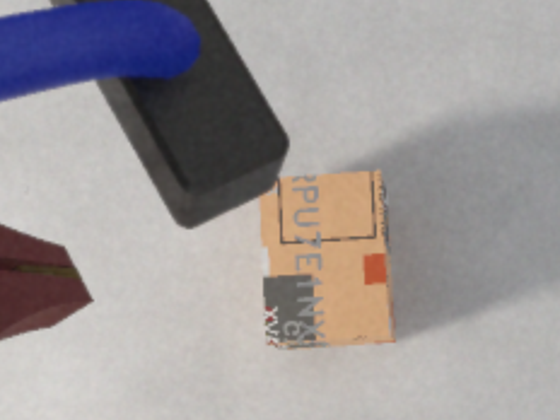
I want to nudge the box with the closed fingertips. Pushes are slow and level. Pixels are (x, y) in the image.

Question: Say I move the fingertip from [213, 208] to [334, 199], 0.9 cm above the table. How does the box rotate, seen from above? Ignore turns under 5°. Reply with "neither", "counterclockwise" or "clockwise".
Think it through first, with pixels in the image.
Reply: In the image, it goes mostly right.
The center of mass is at [329, 263]. Projected to the push's height, it's at [332, 267].
The push's line passes above the center of mass.
Pushing right, above the center of mass, turns it clockwise.
Answer: clockwise
